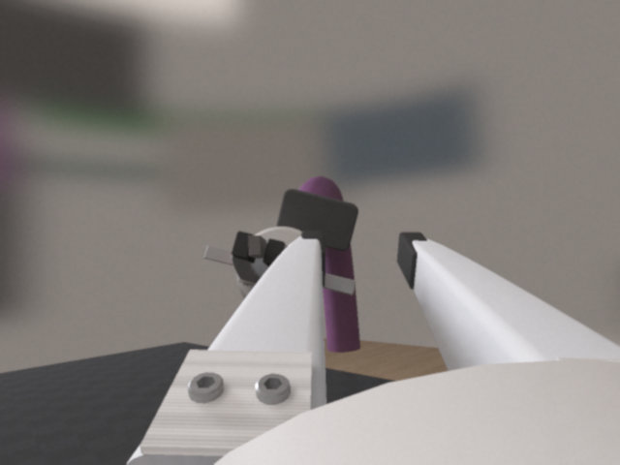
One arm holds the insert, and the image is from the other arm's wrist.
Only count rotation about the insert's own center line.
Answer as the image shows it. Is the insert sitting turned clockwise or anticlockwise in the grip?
Anticlockwise
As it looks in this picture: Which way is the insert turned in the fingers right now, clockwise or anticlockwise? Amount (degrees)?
Anticlockwise, 17.5°
